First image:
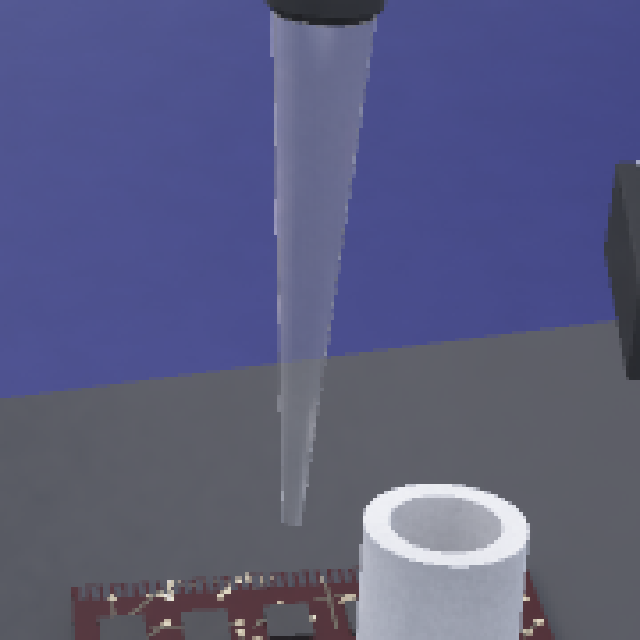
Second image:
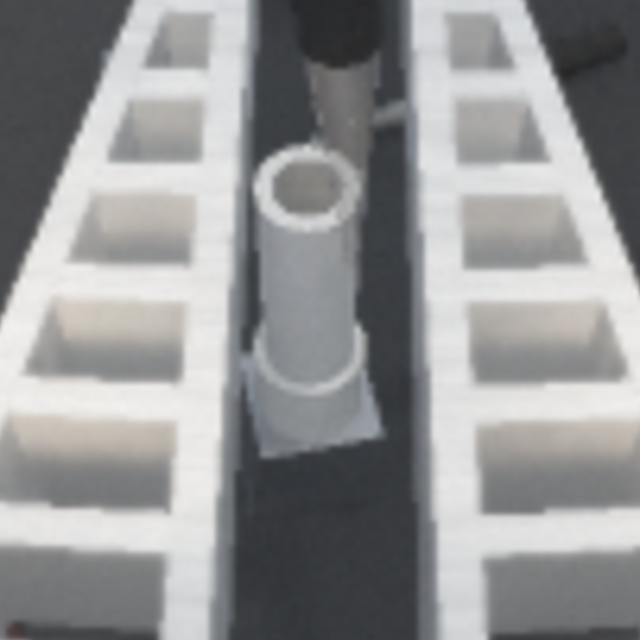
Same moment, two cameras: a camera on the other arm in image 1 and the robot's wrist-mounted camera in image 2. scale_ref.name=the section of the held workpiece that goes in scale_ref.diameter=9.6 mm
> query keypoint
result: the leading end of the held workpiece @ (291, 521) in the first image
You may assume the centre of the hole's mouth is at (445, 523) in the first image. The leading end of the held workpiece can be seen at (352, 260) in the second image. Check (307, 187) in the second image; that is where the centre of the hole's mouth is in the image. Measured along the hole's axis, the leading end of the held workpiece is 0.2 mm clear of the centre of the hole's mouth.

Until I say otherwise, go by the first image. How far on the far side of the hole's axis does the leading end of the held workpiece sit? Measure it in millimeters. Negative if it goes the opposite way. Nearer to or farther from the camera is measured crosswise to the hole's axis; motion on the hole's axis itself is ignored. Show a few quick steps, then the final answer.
The first image: tip at (291, 521), hole at (445, 523)
The second image: tip at (352, 260), hole at (307, 187)
Let g be the gap along the axis, d the offset away from the first image's camera, and s the offset to the right in the first image
s ≈ -15.4 mm
In the first image it looks -1.3 mm out along the axis: 0.87 g + 0.49 d + 0.02 s = -1.3
In the second image it looks 6.6 mm across the axis (right is positive): -0.96 d - 0.29 s = 6.6
Solving: g = 0.1 mm, d = -2.2 mm
So: -2.2
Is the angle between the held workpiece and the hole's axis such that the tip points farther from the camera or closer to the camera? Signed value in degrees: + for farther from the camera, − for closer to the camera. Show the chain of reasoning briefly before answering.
Tip at (291, 521)
50 mm back along its center line: (322, 34)
If it were straight, that would be at (314, 39)
The difference has a component of 6.3 px farther from the camera
At about 3.04 px/mm, that's 6.3 / 3.04 = 2.1 mm
Its rear end leans asin(2.1 / 50) = 2° that way, so its tip points closer to the camera
So: -2
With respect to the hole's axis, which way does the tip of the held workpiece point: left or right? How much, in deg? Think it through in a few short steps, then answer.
Tip at (291, 521)
50 mm back along its center line: (322, 34)
If it were straight, that would be at (314, 39)
The difference has a component of 6.9 px right
At about 10.88 px/mm, that's 6.9 / 10.88 = 0.6 mm
Its rear end leans asin(0.6 / 50) = 1° that way, so its tip points left
So: left, 1 degree
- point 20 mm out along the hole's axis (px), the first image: (459, 341)
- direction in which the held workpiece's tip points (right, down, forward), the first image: [-0.05, 0.95, 0.30]
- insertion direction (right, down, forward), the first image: [-0.03, 0.94, 0.34]
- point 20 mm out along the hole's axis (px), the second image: (306, 109)
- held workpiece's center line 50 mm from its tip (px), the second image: (341, 49)
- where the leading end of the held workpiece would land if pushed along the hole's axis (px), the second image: (352, 261)
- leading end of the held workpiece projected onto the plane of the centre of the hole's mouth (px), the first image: (291, 523)
